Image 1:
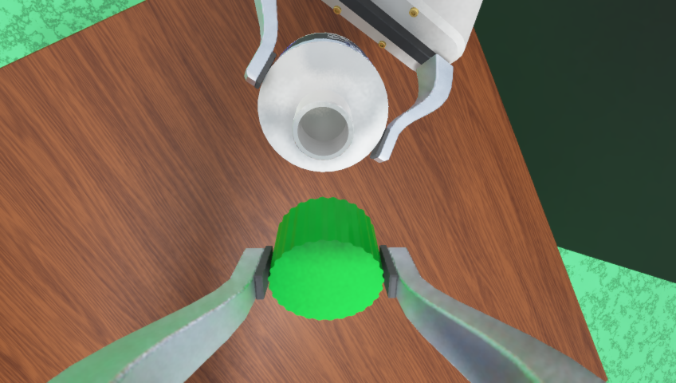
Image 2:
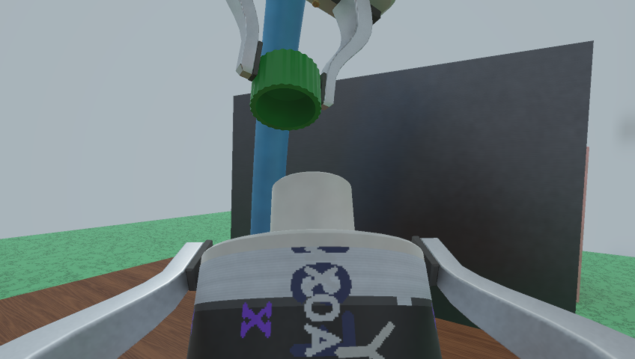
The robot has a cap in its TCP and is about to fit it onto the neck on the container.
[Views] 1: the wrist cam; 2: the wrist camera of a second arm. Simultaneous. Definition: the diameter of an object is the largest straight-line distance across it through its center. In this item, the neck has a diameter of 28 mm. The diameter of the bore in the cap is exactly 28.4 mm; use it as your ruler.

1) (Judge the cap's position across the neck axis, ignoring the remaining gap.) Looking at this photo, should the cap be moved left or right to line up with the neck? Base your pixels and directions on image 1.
It should be moved left.
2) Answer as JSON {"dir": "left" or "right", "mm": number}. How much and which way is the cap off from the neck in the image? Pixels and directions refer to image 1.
{"dir": "right", "mm": 1.6}
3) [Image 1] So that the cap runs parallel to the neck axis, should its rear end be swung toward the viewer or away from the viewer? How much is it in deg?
0°
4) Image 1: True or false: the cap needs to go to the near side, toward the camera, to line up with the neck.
True
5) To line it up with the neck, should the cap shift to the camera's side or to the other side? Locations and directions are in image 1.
the camera's side
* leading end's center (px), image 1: [326, 237]
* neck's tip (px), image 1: [323, 132]
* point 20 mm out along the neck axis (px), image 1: [322, 151]
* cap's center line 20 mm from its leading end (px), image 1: [326, 281]
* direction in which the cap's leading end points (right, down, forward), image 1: [-0.03, -0.54, 0.84]
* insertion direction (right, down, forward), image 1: [-0.02, -0.54, 0.84]
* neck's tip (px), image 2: [311, 189]
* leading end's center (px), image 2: [285, 109]
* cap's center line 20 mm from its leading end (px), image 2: [286, 78]
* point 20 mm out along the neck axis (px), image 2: [311, 141]
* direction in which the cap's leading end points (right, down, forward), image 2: [0.02, 0.91, -0.42]
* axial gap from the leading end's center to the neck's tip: 49.0 mm
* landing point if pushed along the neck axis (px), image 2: [283, 205]
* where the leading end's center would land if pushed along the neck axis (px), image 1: [326, 171]
